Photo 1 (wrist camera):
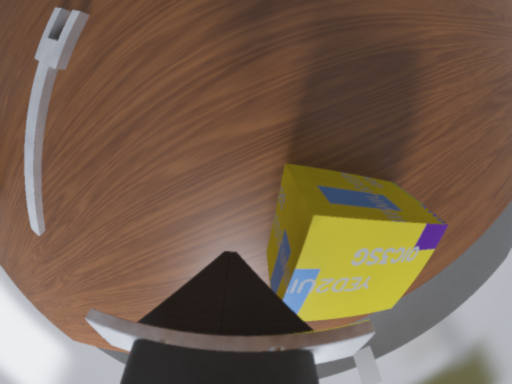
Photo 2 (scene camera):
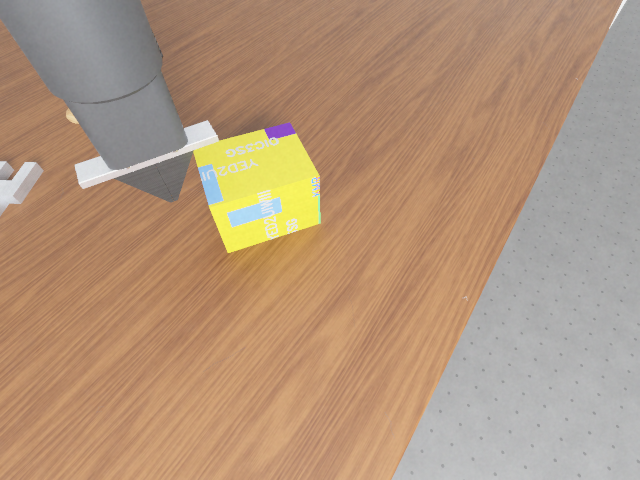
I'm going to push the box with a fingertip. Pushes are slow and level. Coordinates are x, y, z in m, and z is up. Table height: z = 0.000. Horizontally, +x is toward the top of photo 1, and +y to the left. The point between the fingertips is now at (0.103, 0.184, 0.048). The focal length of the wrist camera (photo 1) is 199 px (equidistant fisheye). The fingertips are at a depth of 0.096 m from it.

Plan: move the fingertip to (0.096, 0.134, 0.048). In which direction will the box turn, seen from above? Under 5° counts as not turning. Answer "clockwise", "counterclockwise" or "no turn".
no turn
